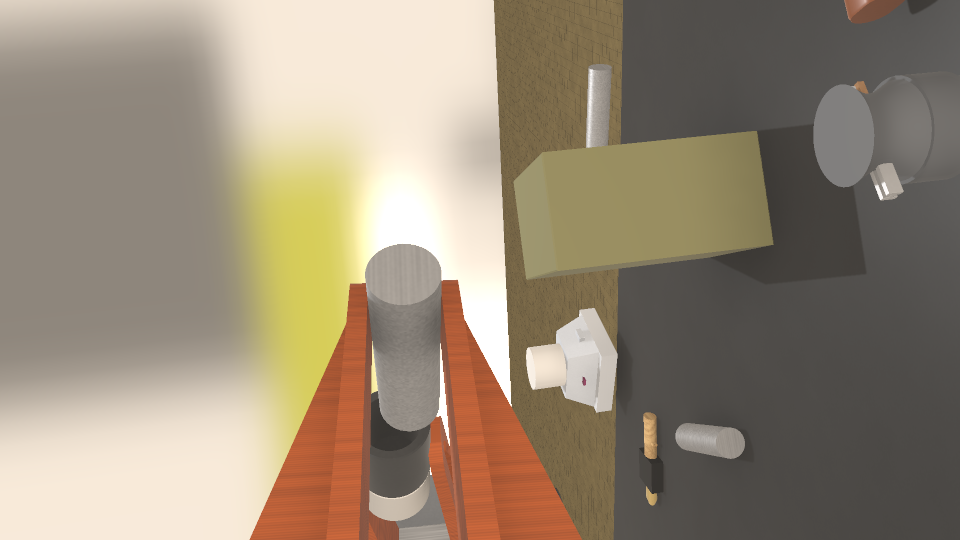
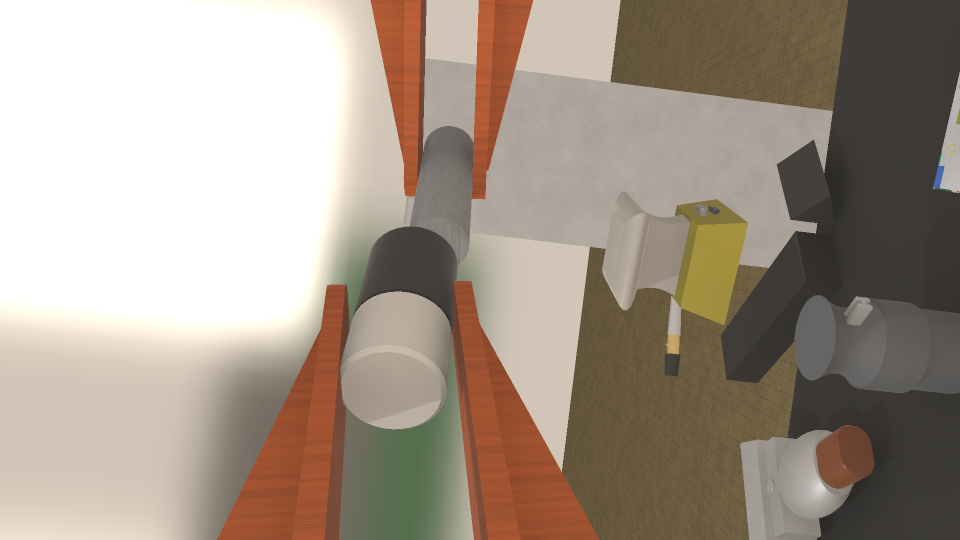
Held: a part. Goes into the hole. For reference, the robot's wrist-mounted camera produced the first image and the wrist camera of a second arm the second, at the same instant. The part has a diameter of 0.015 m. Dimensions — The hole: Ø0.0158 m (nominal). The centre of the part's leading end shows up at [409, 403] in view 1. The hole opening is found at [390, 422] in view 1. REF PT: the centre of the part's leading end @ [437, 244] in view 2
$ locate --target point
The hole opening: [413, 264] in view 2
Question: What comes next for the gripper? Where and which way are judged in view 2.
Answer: Move the part 5.0 mm left. Then push it straight in.
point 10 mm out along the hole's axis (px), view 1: [389, 404]
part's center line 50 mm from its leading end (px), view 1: [404, 287]
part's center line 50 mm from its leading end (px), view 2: [448, 156]
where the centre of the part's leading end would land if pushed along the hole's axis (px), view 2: [435, 265]
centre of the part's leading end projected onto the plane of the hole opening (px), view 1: [410, 421]
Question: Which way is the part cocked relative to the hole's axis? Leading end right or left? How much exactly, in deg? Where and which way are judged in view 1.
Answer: 0°
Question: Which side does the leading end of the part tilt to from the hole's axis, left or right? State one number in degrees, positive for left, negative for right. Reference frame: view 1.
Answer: 0
